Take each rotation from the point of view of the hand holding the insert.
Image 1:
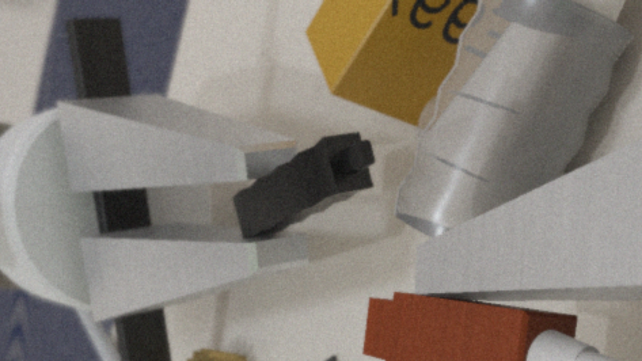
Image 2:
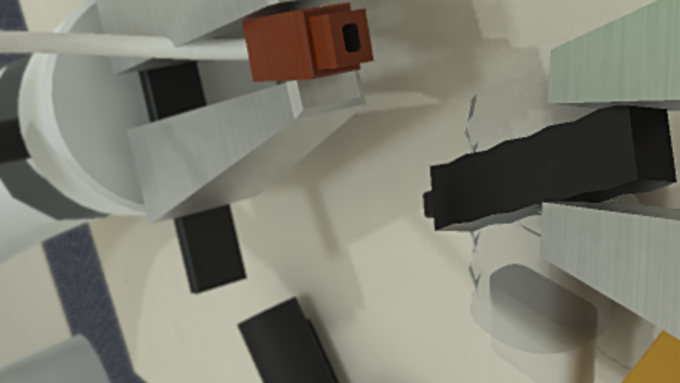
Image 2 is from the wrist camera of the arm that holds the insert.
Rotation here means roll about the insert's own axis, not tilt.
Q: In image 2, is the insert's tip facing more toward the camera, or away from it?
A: away
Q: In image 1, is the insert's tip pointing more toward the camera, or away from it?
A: toward
